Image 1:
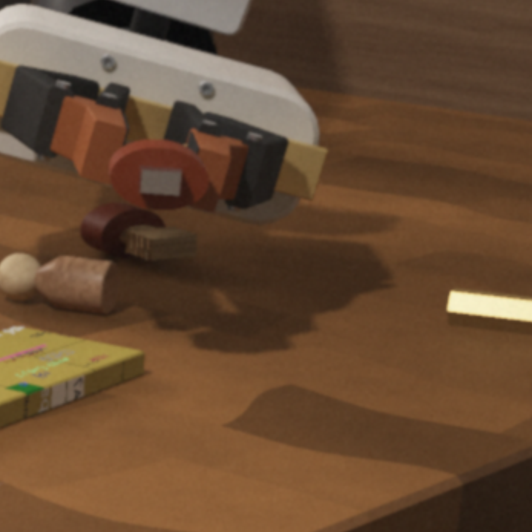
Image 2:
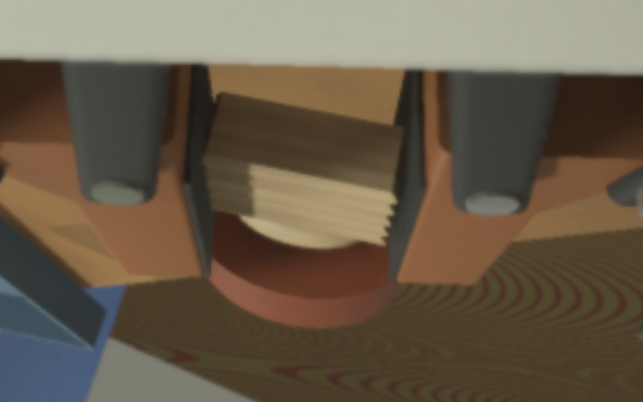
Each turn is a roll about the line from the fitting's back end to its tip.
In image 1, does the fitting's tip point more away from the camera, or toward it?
Toward
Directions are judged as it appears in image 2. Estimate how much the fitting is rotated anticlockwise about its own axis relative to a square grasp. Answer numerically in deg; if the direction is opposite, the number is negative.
-11
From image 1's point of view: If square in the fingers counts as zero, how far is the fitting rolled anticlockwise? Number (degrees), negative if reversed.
11
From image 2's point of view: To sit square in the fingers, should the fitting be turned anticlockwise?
Yes
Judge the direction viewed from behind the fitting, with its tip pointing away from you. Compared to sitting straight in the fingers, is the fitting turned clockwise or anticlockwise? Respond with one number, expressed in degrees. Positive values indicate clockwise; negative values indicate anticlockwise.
11
